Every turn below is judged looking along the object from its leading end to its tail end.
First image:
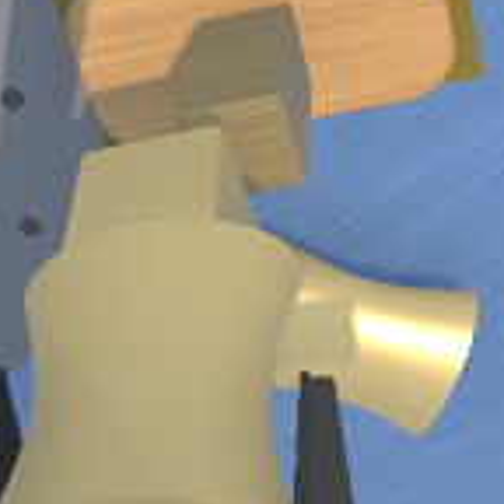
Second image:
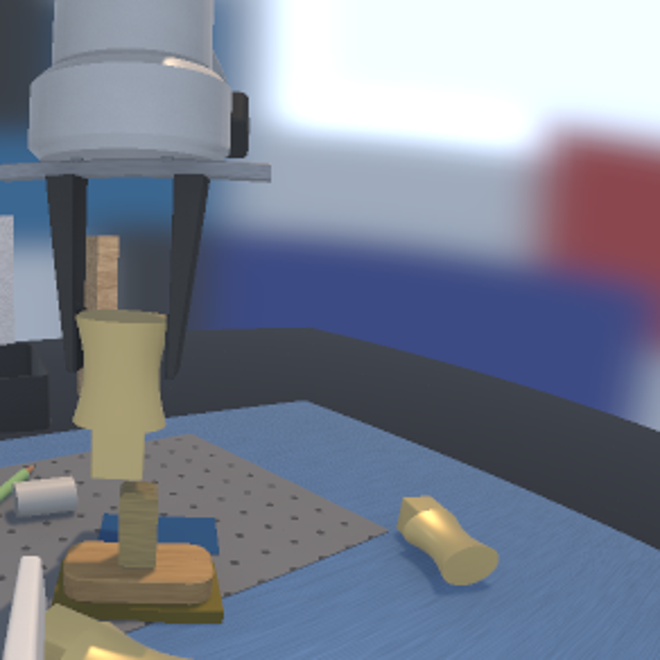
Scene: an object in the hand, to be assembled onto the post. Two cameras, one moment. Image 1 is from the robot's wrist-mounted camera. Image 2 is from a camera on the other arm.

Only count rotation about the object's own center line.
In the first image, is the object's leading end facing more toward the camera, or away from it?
Away
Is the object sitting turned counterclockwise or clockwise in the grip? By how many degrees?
Clockwise, 12°
